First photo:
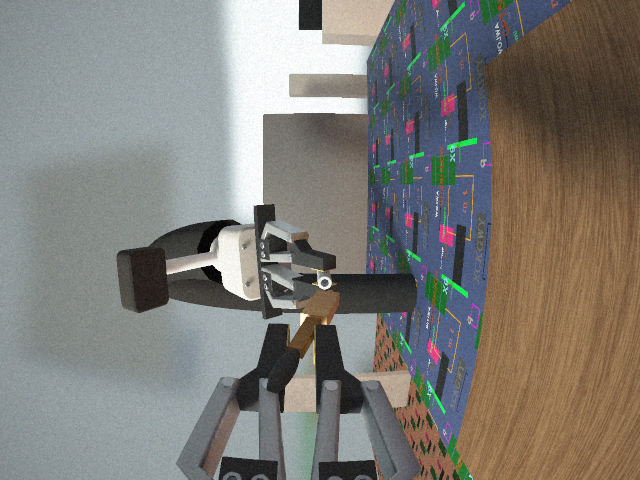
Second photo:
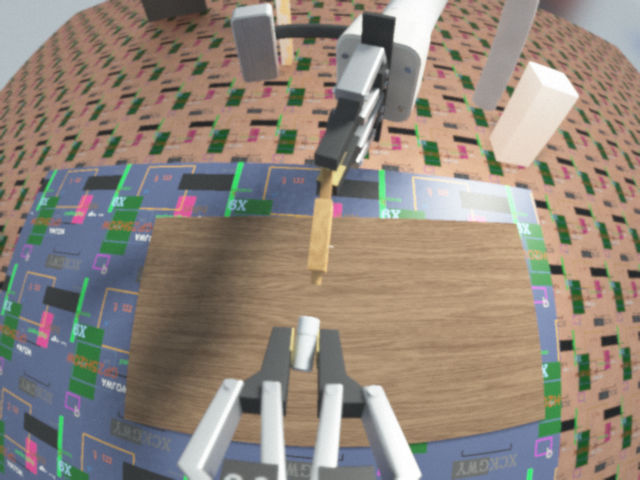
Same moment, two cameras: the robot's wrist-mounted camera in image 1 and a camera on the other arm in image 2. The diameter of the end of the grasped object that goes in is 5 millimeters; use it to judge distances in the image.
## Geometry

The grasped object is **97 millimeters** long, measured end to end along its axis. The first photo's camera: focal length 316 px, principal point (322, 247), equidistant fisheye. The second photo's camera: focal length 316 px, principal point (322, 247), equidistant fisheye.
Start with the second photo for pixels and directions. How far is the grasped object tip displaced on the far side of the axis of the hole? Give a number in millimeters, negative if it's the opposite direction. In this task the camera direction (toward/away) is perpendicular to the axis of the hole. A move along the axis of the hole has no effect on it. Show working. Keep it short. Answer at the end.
The second photo: leading end at (315, 284), hole at (309, 319)
The first photo: leading end at (330, 293), hole at (324, 283)
Let g be the gap along the axis, d the offset away from the second photo's camera, and s the offset to the right in the second photo
s ≈ 0.5 mm
In the second photo it looks 16.7 mm out along the axis: 0.98 g - 0.2 d = 16.7
In the first photo it looks 2.6 mm across the axis (right is positive): 1.0 d - 0.05 s = 2.6
Solving: g = 17.6 mm, d = 2.6 mm
So: 2.6
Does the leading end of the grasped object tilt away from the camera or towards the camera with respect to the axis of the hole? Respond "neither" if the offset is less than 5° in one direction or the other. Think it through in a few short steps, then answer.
Leading end at (315, 284)
50 mm back along its center line: (326, 186)
If it were straight, that would be at (328, 198)
The difference has a component of 14.4 px towards the camera
At about 1.07 px/mm, that's 14.4 / 1.07 = 13.5 mm
Its rear end leans asin(13.5 / 50) = 16° that way, so its leading end points away from the camera
So: away
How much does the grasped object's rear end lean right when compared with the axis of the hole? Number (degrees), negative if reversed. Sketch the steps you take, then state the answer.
Leading end at (315, 284)
50 mm back along its center line: (326, 186)
If it were straight, that would be at (328, 198)
The difference has a component of 4.0 px left
At about 1.89 px/mm, that's 4.0 / 1.89 = 2.1 mm
Its rear end leans asin(2.1 / 50) = 2° that way, so its leading end points right
So: -2
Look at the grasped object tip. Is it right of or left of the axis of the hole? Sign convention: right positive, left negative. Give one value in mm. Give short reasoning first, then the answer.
Leading end at (315, 284), hole at (309, 319)
Gap along the axis ≈ 17.6 mm
Pushed straight in, it lands at (310, 320)
Its miss has a component of 1.1 px right
Scale that way ≈ 2.18 px/mm
Offset = 1.1 / 2.18 = 0.5 mm
So: 0.5
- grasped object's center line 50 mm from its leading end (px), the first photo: (308, 330)
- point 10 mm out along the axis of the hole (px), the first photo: (325, 288)
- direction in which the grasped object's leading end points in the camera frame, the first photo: [0.23, -0.22, 0.95]
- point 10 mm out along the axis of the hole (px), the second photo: (312, 298)
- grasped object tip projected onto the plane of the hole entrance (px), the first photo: (328, 283)
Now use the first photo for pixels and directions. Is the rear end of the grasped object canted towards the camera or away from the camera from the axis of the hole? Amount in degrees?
towards, 4°
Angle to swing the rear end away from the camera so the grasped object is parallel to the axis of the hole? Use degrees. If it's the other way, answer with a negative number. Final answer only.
4
